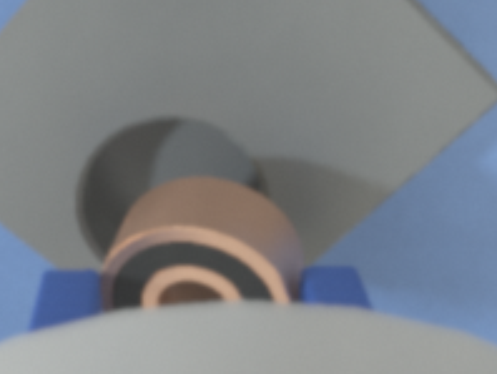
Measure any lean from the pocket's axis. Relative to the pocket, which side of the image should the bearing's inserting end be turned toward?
Left
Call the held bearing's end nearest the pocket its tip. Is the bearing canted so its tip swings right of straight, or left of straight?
Right
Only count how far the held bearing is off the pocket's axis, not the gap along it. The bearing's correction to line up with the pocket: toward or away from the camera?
Toward
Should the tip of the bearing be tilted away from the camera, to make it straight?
Yes
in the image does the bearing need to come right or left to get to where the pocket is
left
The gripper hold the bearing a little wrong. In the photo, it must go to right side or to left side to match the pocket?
Left side
